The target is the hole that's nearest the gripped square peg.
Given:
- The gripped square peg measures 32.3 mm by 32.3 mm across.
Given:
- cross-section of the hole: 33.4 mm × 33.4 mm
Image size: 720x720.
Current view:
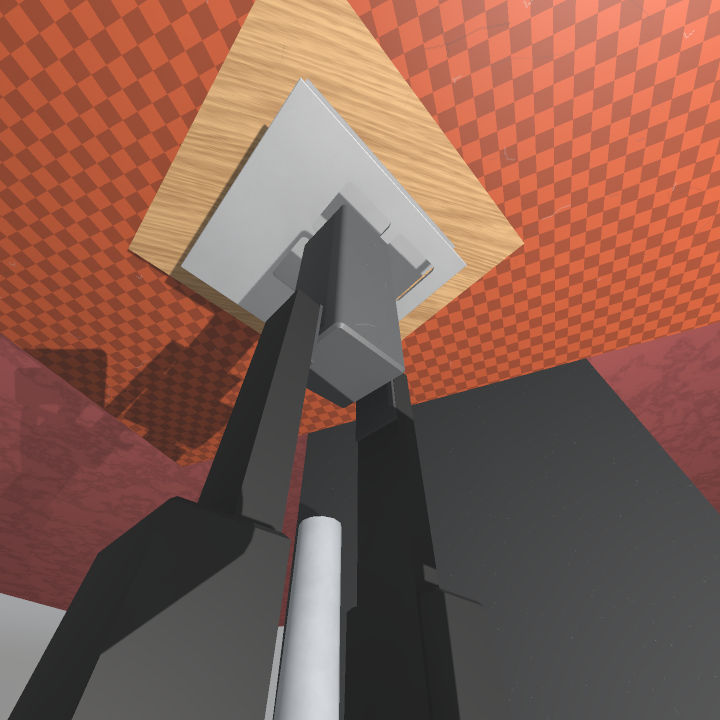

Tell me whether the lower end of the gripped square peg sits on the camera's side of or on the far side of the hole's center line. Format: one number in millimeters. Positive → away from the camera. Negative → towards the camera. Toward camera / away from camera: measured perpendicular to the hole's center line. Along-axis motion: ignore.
+3

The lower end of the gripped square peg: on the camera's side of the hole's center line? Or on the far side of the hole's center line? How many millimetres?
Far side, 3 mm

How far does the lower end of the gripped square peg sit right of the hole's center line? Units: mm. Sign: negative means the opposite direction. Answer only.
-3

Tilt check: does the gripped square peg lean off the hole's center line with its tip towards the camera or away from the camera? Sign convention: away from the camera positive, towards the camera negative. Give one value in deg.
-7.1

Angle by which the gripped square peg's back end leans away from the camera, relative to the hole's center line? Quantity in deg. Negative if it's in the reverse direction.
+7.1

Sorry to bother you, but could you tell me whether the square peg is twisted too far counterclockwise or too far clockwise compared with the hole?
Clockwise

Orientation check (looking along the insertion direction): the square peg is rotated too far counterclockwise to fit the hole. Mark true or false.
False

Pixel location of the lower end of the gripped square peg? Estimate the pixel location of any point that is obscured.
[346, 246]

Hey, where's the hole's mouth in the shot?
[351, 225]

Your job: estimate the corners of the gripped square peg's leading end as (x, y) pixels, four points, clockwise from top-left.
[345, 204], [387, 246], [347, 281], [305, 246]

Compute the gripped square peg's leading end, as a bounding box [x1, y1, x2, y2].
[305, 204, 387, 281]

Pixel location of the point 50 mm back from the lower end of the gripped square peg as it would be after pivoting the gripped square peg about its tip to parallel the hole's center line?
[345, 292]

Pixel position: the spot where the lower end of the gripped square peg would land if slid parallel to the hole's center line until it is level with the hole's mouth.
[346, 229]
